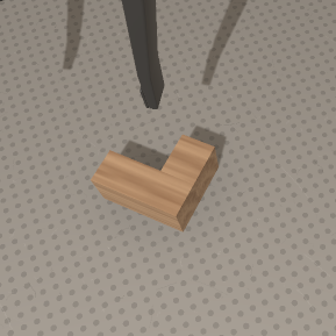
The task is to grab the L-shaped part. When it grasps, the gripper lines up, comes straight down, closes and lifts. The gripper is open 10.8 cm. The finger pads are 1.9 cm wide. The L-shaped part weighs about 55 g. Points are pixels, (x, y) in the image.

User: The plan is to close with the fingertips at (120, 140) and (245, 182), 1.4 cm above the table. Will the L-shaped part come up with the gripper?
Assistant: Yes
